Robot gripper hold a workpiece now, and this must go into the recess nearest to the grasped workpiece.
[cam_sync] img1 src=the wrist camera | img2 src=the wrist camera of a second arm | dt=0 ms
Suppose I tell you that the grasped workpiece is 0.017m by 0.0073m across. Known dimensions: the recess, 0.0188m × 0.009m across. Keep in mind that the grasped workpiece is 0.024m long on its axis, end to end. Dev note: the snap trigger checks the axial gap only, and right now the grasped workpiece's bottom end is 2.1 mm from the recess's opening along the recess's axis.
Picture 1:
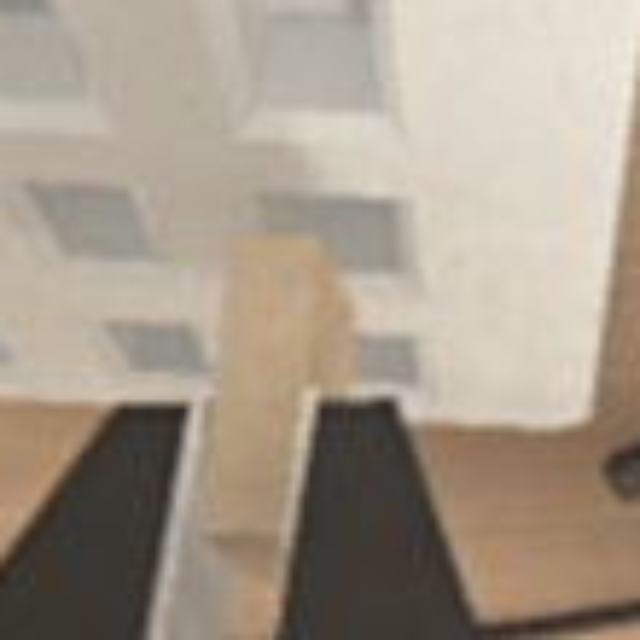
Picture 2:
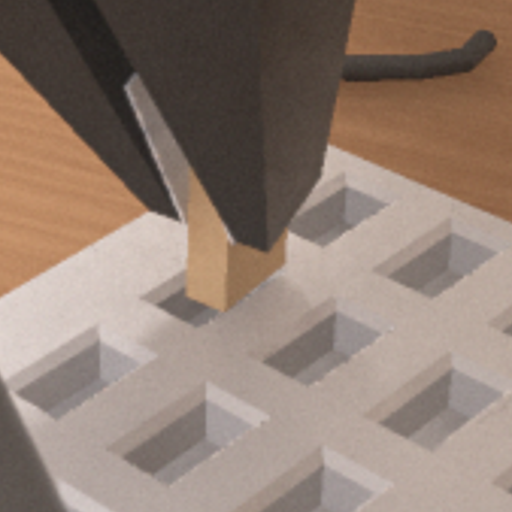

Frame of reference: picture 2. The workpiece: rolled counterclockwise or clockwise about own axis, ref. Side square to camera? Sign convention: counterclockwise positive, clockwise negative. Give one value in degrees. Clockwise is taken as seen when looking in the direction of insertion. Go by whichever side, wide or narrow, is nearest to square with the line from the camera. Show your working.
Across its leading end, its midline runs from (217, 273) to (255, 289)
Square to the camera, that would run from (213, 279) to (259, 282)
So it's rolled about 33° clockwise
=> -33
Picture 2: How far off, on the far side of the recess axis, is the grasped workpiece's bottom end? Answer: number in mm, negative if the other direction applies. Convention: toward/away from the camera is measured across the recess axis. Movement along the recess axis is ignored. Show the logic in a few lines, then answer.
Picture 2: leading end at (236, 281), recess at (214, 284)
Picture 1: leading end at (296, 273), recess at (344, 249)
Let g be the gap along the axis, d the offset away from picture 2's camera, and s the offset to the right in picture 2
s ≈ 3.4 mm
In picture 2 it looks 0.7 mm out along the axis: 0.83 g + 0.56 d = 0.7
In picture 1 it looks -3.8 mm across the axis (right is positive): 0.71 d - 0.7 s = -3.8
Solving: g = 2.2 mm, d = -2.0 mm
=> -2.0
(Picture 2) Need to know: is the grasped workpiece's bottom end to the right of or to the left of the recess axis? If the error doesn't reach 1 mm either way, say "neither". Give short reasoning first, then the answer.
Leading end at (236, 281), recess at (214, 284)
Gap along the axis ≈ 2.1 mm
Pushed straight in, it lands at (235, 292)
Its miss has a component of 21.9 px right
Scale that way ≈ 6.36 px/mm
Offset = 21.9 / 6.36 = 3.4 mm
=> right
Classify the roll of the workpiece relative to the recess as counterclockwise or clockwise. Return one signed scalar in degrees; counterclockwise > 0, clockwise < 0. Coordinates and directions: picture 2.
5
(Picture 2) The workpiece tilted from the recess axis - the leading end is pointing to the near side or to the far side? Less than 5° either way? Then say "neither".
neither
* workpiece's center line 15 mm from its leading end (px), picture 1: (279, 448)
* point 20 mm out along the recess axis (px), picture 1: (323, 484)
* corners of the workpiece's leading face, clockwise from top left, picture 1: (229, 233), (319, 233), (357, 310), (275, 309)
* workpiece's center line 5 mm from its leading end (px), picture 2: (237, 254)
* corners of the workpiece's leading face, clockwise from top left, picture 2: (185, 297), (247, 249), (285, 265), (224, 313)
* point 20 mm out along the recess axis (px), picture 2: (218, 176)
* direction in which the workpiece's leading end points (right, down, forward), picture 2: [0.03, 0.87, 0.49]
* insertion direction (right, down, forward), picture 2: [0.03, 0.87, 0.49]
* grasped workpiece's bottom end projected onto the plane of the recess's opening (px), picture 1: (298, 250)
